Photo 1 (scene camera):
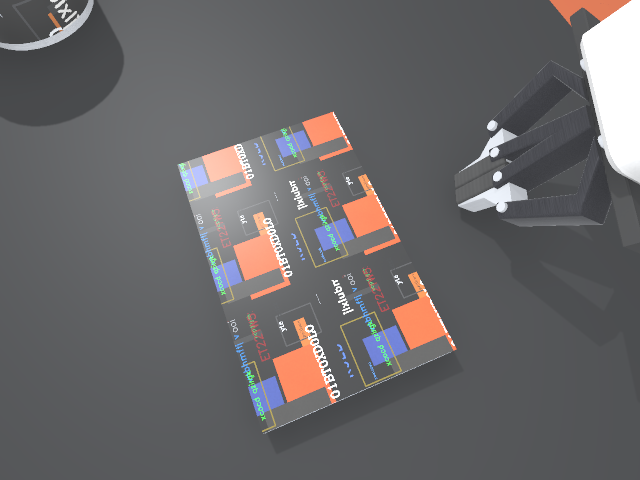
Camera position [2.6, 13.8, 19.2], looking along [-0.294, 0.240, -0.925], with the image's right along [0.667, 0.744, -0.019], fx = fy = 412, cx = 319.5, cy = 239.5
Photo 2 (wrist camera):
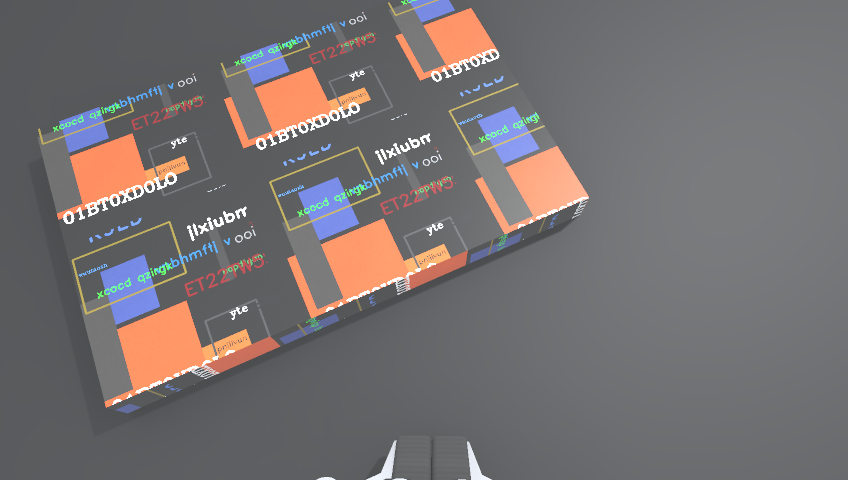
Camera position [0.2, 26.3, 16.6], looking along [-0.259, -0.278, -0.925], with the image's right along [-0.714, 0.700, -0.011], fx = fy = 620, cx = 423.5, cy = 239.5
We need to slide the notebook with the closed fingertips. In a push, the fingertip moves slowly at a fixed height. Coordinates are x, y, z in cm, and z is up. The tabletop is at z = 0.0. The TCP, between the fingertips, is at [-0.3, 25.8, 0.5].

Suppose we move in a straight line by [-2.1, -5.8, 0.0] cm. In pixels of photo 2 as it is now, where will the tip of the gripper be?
[337, 250]

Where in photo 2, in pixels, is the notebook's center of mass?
[308, 172]

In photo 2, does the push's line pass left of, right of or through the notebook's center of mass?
Through it

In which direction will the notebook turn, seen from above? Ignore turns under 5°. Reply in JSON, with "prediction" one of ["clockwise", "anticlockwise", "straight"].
{"prediction": "straight"}

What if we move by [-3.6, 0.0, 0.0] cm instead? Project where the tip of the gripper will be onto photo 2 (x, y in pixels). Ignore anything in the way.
[530, 359]
